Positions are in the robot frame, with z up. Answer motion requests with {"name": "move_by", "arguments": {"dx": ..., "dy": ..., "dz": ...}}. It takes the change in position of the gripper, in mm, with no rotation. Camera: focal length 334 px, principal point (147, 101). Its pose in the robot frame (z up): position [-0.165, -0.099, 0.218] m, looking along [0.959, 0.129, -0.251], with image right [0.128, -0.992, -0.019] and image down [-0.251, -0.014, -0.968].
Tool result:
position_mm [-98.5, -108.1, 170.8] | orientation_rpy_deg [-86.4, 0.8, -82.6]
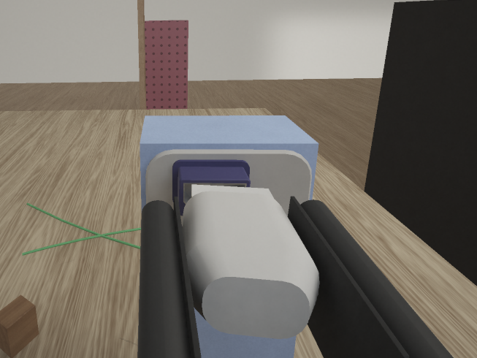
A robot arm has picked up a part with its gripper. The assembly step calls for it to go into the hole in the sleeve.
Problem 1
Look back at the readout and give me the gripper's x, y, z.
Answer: [-98.5, -108.1, 170.8]
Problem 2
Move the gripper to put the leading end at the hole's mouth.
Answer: {"name": "move_by", "arguments": {"dx": 22.6, "dy": 1.8, "dz": -11.8}}
